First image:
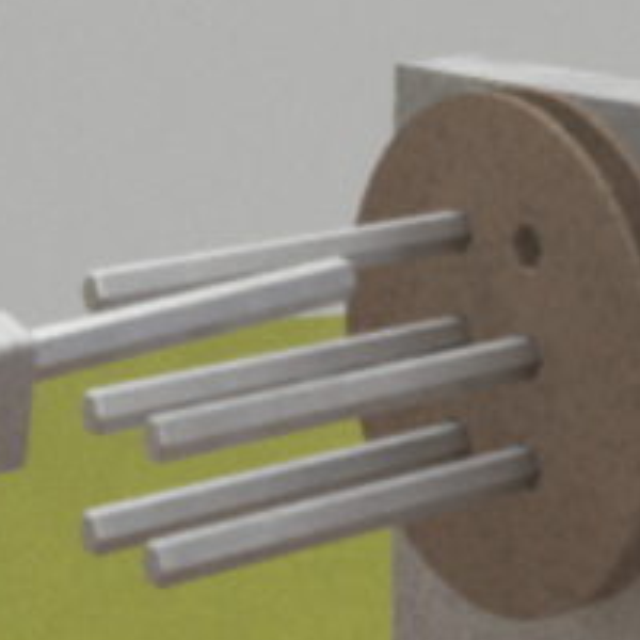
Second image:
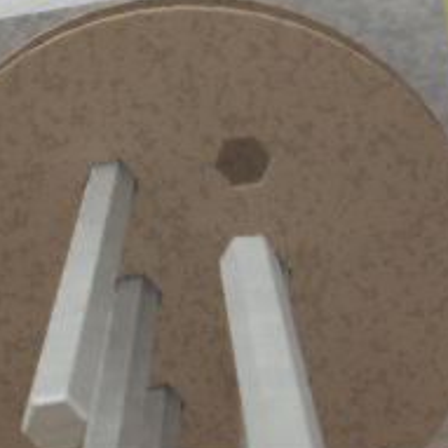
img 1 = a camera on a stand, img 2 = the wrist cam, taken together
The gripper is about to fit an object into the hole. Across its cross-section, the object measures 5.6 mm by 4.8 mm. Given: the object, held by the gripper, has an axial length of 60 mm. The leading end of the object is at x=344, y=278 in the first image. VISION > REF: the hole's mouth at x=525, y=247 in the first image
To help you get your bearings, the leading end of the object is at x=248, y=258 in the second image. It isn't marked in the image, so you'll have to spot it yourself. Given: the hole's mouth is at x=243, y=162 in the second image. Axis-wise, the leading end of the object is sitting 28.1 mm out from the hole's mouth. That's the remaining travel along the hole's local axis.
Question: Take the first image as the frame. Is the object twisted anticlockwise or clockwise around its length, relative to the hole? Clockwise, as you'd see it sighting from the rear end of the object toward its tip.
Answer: clockwise
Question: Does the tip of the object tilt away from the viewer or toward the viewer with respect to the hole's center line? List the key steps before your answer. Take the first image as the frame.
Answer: If it were straight, the object would be seen about 58° from end-on
It's seen about 54° from end-on
Its rear end leans 58 - 54 = 4° toward the viewer, so its tip points away from the viewer
Final answer: away
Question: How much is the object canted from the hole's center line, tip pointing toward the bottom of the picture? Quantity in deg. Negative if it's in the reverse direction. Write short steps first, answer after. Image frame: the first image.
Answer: Tip at x=344, y=278
30 mm back along its center line: x=130, y=332
If it were straight, that would be at x=120, y=319
The difference has a component of 14.3 px toward the bottom of the picture
At about 9.08 px/mm, that's 14.3 / 9.08 = 1.6 mm
Its rear end leans asin(1.6 / 30) = 3° that way, so its tip points toward the top of the picture
Final answer: -3
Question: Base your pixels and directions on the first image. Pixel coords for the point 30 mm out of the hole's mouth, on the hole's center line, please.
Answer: x=329, y=283
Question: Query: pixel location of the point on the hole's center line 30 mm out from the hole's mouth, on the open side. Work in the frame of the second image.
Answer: x=243, y=271
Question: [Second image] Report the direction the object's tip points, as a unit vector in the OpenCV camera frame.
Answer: [-0.15, -0.29, 0.95]
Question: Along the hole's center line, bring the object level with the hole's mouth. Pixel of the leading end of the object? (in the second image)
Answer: x=247, y=158
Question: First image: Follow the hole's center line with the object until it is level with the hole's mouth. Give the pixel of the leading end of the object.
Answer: x=528, y=244
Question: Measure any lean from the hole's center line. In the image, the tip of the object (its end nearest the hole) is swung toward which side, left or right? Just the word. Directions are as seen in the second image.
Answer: left
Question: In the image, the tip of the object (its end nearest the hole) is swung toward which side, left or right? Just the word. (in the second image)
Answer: left
